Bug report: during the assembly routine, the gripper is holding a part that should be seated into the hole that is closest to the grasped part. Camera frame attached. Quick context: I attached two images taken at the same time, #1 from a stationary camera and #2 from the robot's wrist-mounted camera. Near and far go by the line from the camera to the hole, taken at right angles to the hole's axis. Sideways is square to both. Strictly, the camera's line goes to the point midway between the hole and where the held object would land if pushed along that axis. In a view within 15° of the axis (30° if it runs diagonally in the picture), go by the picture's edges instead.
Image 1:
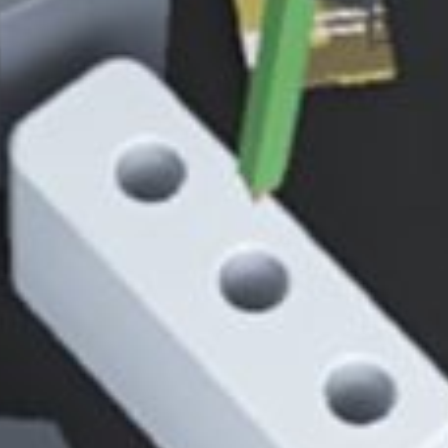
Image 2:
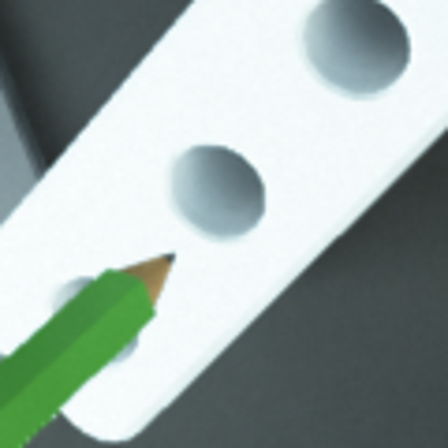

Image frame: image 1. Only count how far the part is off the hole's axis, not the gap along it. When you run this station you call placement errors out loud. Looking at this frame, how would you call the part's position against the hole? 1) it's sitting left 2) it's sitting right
1
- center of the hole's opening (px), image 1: x=253, y=278
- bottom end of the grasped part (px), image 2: x=173, y=254
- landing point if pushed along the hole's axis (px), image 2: x=241, y=184
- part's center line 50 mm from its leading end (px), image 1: x=284, y=40
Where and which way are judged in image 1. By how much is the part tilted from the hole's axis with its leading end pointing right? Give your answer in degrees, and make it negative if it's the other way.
-1.4
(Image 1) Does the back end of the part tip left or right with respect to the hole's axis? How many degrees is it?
right, 1.4°
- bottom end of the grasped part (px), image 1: x=254, y=201
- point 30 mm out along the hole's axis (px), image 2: x=96, y=311
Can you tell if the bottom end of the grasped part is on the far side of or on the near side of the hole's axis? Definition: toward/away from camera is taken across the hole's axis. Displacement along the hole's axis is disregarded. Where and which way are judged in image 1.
far side
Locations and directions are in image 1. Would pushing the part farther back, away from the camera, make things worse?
Yes
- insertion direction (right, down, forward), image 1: [-0.04, 0.43, 0.90]
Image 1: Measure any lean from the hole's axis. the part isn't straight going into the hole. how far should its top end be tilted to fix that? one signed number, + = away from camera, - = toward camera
+3.6°
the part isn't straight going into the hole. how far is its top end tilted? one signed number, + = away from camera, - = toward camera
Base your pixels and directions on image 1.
-3.6°
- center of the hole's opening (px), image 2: x=216, y=192
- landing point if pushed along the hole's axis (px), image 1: x=247, y=260
